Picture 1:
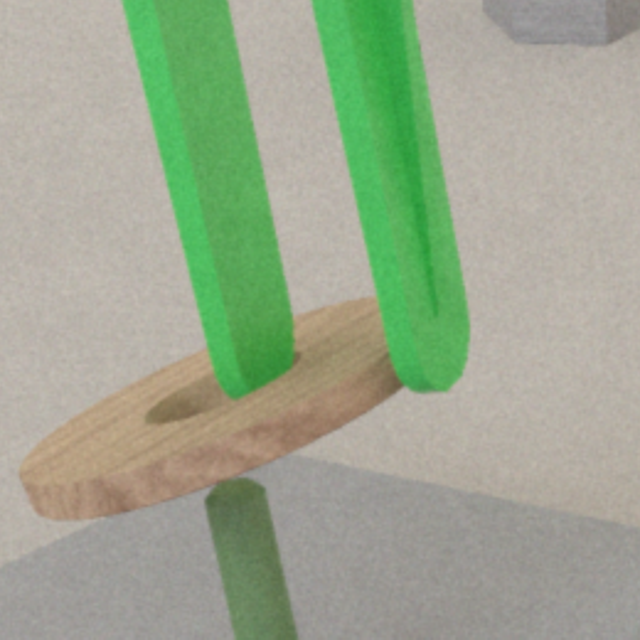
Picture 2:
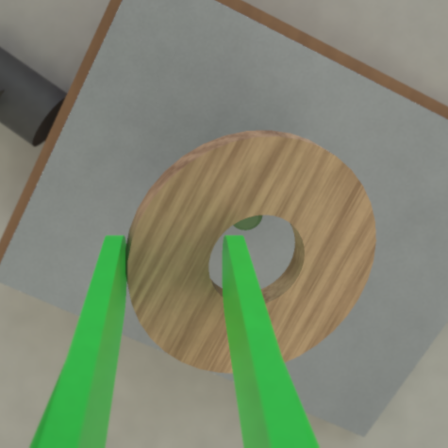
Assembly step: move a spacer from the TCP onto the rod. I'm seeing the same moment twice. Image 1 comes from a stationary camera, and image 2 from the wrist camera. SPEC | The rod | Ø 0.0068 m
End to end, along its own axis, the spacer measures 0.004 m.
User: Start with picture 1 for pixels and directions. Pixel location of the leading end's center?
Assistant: x=237, y=422
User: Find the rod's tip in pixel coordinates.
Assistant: x=232, y=486
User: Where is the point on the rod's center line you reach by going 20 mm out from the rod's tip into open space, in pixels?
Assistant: x=193, y=310
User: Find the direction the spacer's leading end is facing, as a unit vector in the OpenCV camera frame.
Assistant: [0.38, 0.92, 0.08]
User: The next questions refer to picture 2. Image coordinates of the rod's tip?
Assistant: x=246, y=217
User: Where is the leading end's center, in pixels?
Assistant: x=249, y=249
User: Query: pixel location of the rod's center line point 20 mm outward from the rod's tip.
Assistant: x=263, y=272
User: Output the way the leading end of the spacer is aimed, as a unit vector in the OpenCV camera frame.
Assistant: [-0.20, -0.24, 0.95]
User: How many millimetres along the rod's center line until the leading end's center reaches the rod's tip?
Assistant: 5.7 mm
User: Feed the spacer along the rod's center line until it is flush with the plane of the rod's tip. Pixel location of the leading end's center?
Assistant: x=245, y=235
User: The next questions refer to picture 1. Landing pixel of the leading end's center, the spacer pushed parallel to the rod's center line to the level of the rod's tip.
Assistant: x=248, y=471
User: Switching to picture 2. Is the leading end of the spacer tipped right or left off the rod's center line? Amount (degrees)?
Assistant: 11.1 degrees left
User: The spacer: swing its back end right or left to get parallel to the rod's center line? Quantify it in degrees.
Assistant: 11.1 degrees left
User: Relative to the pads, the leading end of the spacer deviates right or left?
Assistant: left
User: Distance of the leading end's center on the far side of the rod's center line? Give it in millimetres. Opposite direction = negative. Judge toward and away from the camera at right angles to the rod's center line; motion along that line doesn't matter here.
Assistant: 3.8
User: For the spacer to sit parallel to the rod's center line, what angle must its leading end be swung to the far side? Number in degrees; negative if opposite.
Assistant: 3.5
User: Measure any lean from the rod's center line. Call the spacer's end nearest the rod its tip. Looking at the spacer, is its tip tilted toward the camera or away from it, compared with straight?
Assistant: toward
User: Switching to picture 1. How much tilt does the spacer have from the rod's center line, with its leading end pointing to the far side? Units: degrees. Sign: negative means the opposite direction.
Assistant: -5.8
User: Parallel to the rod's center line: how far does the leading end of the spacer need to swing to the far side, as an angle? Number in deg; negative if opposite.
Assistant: 5.8
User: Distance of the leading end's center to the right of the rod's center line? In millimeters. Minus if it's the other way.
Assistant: 2.0
